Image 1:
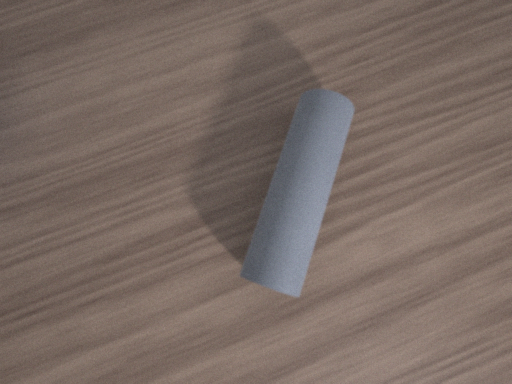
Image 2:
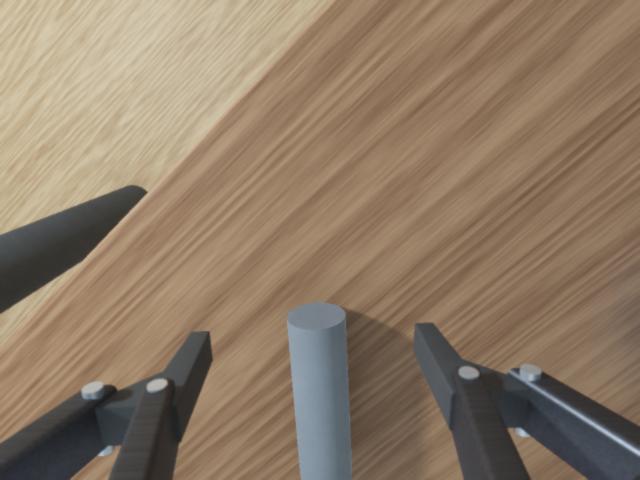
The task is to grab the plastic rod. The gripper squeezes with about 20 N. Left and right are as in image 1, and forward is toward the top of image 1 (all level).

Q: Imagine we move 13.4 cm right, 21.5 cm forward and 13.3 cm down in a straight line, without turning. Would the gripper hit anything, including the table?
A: No
